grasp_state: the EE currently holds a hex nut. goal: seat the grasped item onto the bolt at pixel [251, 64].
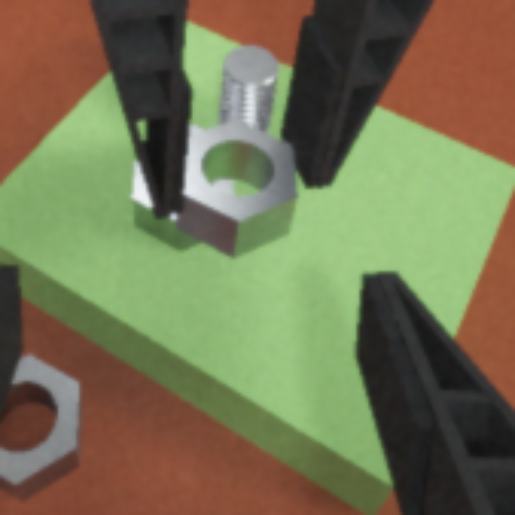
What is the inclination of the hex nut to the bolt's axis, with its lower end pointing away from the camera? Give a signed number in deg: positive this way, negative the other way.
-5
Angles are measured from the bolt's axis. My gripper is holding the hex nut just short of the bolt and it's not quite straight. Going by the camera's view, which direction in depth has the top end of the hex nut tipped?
Away from the camera
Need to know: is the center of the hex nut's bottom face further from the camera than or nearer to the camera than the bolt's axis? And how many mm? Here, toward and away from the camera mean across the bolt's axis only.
nearer, 37 mm
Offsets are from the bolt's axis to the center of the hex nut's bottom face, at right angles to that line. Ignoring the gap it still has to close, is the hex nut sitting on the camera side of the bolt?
Yes
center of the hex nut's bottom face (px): [231, 206]
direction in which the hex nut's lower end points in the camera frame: [-0.06, 0.76, 0.65]
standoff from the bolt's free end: 2 mm
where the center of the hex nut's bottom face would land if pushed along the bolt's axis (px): [231, 212]
